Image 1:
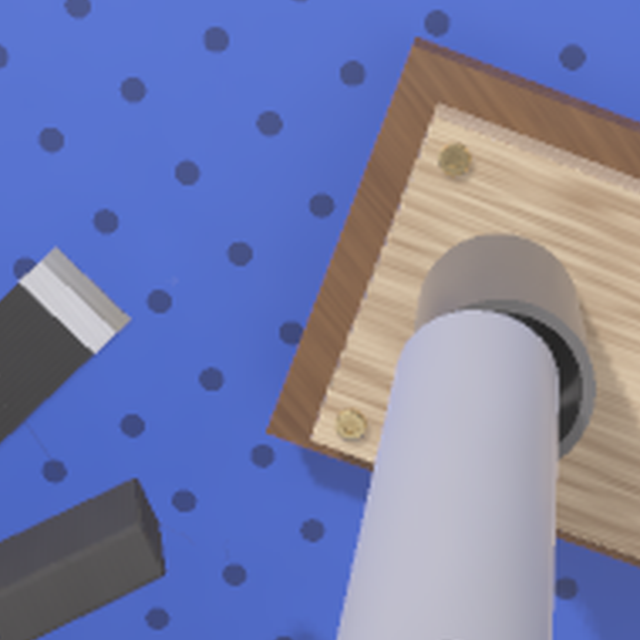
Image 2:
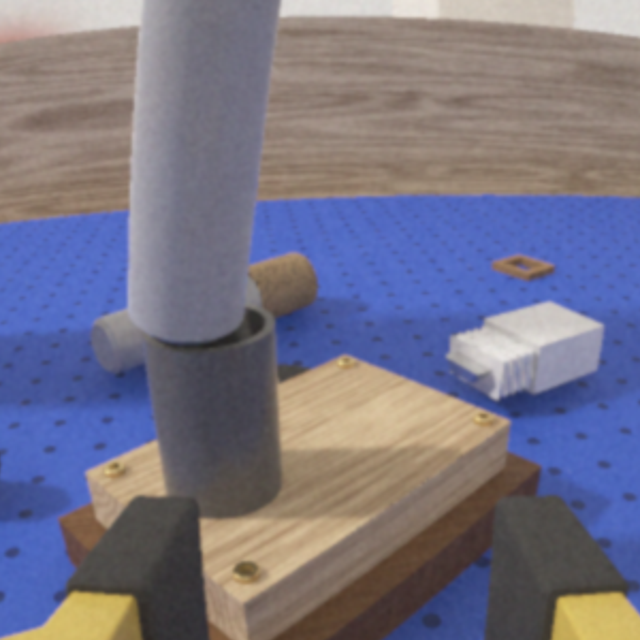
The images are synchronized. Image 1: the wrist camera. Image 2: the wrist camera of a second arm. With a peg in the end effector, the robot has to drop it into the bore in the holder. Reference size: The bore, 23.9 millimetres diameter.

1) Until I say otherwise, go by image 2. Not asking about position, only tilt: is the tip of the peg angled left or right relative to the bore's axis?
left

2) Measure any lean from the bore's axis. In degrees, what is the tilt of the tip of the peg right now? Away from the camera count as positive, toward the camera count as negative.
+10°

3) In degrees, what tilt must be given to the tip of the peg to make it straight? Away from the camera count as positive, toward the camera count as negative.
-10°
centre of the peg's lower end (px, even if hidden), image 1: [477, 375]
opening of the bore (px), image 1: [501, 390]
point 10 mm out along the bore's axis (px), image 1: [501, 415]
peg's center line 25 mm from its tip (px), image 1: [465, 476]
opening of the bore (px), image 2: [208, 324]
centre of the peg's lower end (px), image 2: [185, 318]
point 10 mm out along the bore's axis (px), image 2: [204, 278]
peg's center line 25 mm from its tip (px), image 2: [192, 203]
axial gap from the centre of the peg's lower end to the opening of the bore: 0.2 cm
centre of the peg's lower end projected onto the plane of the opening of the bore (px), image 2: [186, 328]
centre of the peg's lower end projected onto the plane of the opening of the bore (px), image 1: [477, 370]

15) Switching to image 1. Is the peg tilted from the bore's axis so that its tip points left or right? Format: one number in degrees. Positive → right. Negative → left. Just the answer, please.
4
